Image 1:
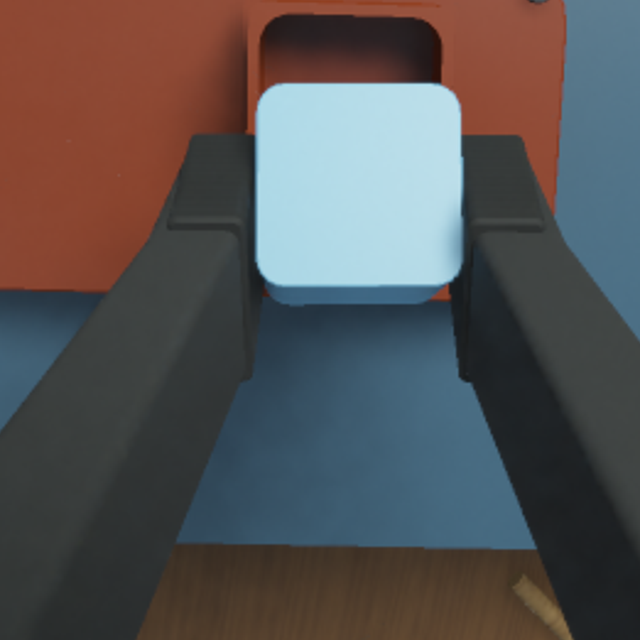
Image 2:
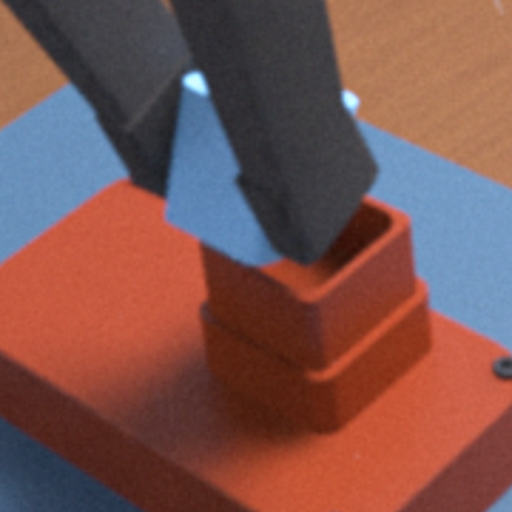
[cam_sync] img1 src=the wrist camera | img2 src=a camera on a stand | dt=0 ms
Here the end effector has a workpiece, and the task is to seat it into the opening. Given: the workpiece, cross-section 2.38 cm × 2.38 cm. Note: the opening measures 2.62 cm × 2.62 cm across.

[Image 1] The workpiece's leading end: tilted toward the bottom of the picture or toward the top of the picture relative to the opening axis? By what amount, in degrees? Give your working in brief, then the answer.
Leading end at [351, 217]
20 mm back along its center line: [357, 193]
If it were straight, that would be at [354, 252]
The difference has a component of 56.7 px toward the top of the picture
At about 8.06 px/mm, that's 56.7 / 8.06 = 7.0 mm
Its back end leans asin(7.0 / 20) = 20° that way, so its leading end points toward the bottom of the picture
Answer: 20° down
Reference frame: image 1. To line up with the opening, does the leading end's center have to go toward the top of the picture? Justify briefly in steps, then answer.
Leading end at [351, 217], opening at [349, 107]
Gap along the axis ≈ 10.5 mm
Pushed straight in, it lands at [350, 203]
Its miss has a component of 95.8 px toward the bottom of the picture
Scale that way ≈ 6.8 px/mm
Offset = 95.8 / 6.8 = 14.1 mm
Answer: yes
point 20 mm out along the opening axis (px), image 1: [351, 125]
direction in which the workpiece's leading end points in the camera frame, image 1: [-0.04, 0.16, 0.99]
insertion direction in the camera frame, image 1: [-0.02, -0.20, 0.98]
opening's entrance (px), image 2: [304, 230]
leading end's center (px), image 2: [249, 227]
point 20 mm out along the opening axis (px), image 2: [293, 144]
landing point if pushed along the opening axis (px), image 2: [255, 272]
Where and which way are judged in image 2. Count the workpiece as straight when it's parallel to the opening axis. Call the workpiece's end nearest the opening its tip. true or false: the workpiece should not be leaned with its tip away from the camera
false
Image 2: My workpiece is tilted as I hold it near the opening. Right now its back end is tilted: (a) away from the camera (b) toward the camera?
a
